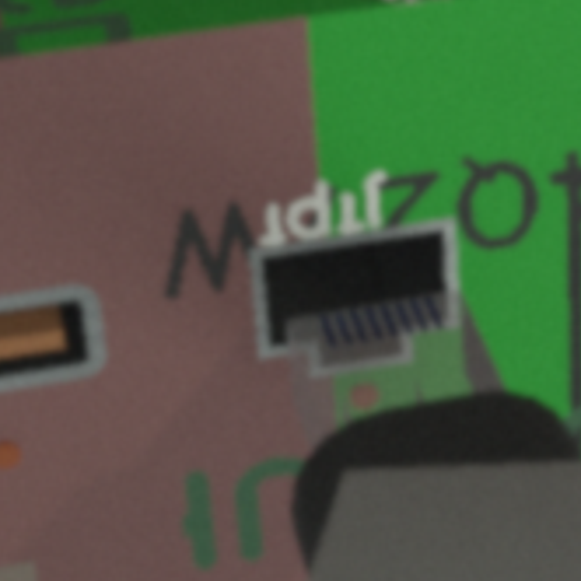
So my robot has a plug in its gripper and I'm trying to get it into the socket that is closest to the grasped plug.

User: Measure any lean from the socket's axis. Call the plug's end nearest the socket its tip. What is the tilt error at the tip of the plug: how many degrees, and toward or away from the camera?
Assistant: 2° toward the camera
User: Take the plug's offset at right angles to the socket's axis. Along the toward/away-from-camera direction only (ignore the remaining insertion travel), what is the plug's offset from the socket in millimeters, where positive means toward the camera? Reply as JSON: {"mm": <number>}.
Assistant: {"mm": -2.8}
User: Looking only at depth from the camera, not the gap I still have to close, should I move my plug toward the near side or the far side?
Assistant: Toward the near side.
